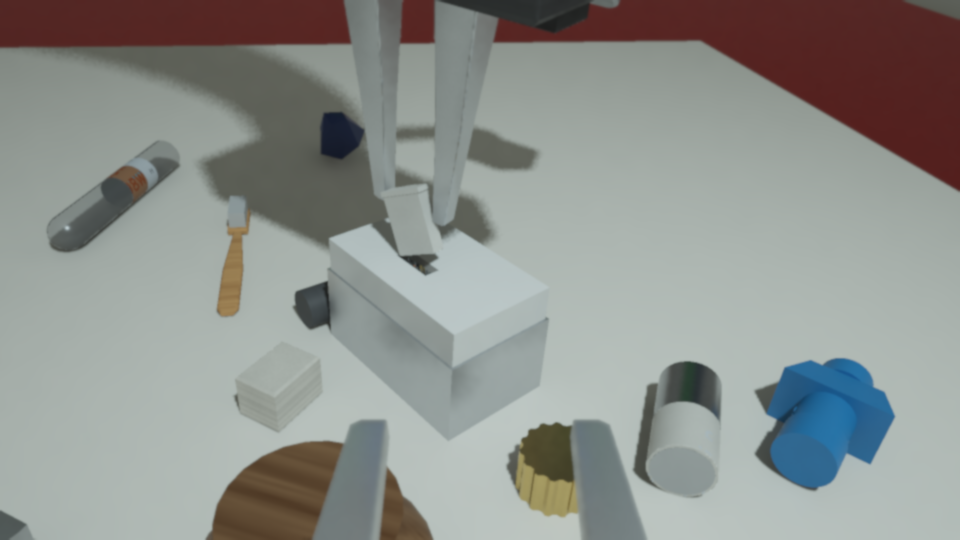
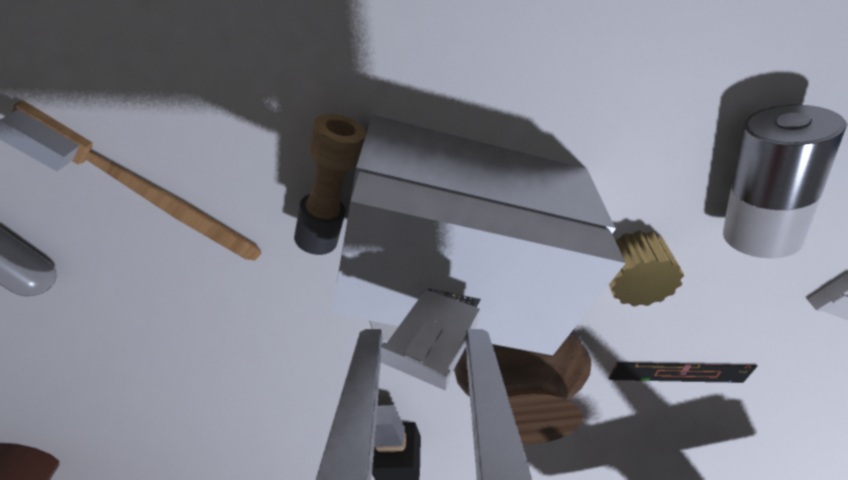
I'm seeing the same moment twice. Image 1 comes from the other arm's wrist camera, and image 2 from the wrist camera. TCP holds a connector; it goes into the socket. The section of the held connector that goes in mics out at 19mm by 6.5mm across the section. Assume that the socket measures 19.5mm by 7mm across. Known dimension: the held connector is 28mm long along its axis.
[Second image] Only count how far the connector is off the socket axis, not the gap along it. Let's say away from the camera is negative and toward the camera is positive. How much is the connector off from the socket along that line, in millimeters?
+2.0 mm
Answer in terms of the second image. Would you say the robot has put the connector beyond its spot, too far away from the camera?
No
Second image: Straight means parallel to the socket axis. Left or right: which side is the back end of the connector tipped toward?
Left
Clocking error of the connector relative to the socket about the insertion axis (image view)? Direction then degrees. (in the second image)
CCW 14 deg
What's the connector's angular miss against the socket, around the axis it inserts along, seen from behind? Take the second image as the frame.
14 degrees counterclockwise
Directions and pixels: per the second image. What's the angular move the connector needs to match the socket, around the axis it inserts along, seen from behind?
14 degrees clockwise
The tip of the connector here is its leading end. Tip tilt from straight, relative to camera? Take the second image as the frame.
6° away from the camera.
